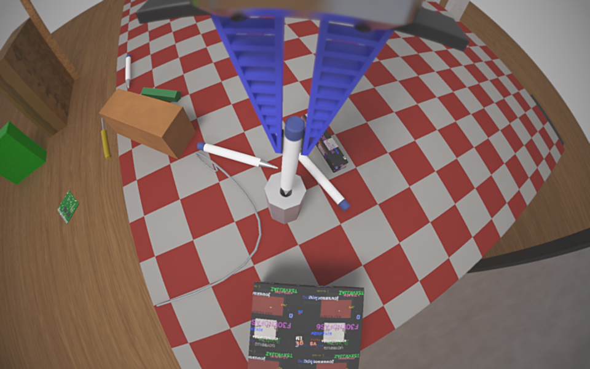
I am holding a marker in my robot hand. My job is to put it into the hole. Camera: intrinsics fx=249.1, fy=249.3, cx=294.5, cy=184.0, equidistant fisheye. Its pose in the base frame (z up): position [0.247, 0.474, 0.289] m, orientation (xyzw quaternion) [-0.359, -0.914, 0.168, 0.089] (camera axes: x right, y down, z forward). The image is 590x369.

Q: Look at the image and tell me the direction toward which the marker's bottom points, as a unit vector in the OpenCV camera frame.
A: [-0.08, 0.37, 0.93]
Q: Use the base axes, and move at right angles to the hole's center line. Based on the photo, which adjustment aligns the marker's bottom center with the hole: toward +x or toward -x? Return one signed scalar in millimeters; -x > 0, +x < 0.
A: 2.5
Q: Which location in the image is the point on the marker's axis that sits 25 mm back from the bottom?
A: (287, 184)
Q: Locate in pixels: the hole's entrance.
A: (285, 191)
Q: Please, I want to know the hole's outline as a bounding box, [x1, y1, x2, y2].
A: [279, 185, 292, 196]
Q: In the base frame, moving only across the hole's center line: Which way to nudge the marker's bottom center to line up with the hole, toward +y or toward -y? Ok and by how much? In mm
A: 2.6 mm -y
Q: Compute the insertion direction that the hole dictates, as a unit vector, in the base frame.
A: [0.00, 0.00, -1.00]
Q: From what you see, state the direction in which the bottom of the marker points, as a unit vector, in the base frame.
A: [0.02, -0.03, -1.00]
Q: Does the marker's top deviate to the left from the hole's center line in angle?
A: No
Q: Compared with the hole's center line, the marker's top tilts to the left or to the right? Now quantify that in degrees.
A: 2.0° right
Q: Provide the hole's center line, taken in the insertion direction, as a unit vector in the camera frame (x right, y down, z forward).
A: [-0.04, 0.37, 0.93]
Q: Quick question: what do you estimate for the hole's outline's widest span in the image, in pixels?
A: 12
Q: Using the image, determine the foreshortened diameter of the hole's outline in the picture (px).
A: 11
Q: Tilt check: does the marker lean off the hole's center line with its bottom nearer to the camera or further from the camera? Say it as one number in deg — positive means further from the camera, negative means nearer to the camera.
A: 0.3
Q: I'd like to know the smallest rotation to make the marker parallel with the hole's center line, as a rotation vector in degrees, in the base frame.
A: [2, 1, 0]
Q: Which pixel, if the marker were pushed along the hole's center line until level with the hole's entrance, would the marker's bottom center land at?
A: (285, 194)
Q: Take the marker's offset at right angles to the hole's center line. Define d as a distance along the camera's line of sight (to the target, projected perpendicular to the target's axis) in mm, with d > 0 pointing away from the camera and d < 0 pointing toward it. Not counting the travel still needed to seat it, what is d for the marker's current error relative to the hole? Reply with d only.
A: -3.6
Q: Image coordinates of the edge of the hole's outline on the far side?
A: (286, 185)
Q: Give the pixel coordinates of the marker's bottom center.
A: (285, 194)
